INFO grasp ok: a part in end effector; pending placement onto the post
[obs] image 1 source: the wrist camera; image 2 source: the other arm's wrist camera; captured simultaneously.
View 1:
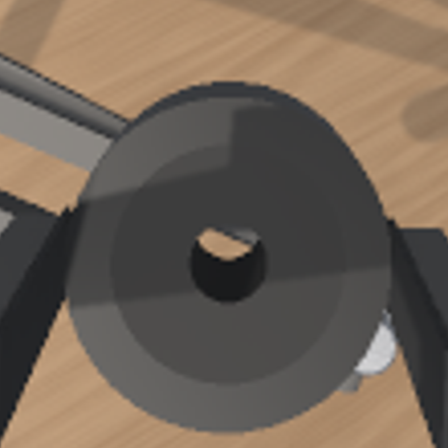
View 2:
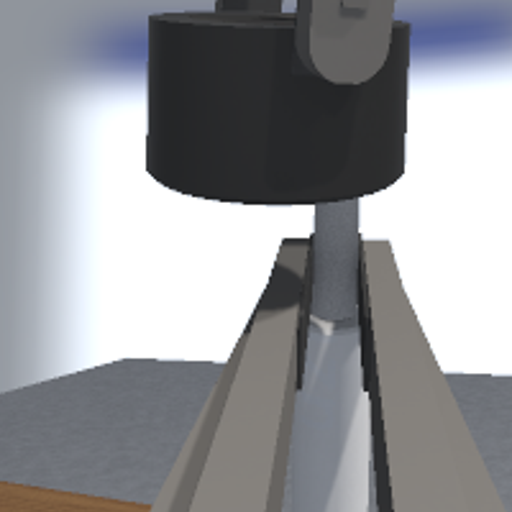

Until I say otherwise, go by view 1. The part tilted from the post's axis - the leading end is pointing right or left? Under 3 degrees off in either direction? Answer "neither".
neither

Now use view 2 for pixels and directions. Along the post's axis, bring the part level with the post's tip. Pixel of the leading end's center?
[276, 230]

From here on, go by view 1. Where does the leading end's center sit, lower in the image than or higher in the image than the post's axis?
Higher

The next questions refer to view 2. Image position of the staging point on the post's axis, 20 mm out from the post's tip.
[340, 61]

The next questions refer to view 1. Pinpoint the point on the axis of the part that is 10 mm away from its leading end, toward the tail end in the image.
[228, 242]

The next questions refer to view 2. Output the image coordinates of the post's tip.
[337, 182]

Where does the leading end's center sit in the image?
[277, 168]

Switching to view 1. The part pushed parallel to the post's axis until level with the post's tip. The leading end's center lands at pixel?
[229, 211]

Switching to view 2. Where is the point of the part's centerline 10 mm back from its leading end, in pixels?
[279, 94]

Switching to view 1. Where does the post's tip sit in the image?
[369, 346]

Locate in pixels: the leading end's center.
[228, 223]
